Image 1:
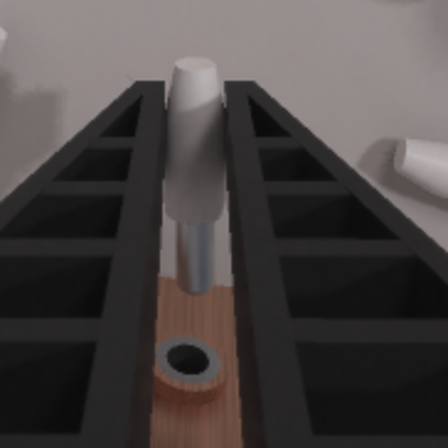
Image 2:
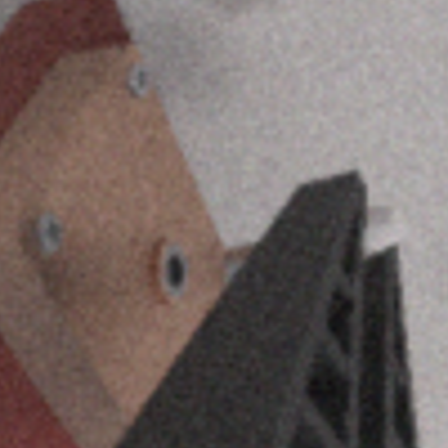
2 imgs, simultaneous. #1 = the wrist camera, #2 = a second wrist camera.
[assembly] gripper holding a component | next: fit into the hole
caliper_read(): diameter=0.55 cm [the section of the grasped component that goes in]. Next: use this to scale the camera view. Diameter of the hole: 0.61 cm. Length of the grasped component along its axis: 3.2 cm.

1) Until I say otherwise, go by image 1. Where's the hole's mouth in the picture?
(188, 359)

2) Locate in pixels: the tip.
(195, 287)

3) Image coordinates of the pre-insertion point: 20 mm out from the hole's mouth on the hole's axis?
(208, 225)

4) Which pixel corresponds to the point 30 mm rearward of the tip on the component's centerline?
(194, 75)

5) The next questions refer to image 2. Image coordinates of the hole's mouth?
(175, 271)

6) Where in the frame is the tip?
(228, 264)

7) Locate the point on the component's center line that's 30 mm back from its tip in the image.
(389, 224)

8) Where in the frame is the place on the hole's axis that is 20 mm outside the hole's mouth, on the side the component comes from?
(280, 264)

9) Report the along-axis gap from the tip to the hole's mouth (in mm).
10 mm

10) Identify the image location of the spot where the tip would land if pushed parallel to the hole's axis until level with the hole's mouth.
(175, 267)

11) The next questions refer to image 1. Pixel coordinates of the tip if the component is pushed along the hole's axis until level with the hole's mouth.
(185, 356)

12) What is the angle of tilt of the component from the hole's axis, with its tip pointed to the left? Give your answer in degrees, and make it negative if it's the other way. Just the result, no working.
-8.7

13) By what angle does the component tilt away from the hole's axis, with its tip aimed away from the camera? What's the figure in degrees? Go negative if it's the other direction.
-3.7

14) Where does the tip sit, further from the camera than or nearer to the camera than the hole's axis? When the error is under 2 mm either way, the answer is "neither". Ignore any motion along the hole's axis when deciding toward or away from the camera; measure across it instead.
neither

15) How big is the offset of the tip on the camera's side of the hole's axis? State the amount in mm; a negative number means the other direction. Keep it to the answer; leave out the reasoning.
0

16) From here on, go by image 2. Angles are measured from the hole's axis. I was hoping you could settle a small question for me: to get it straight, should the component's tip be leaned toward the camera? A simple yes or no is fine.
Yes

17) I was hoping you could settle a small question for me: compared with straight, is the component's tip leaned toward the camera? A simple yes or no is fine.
No
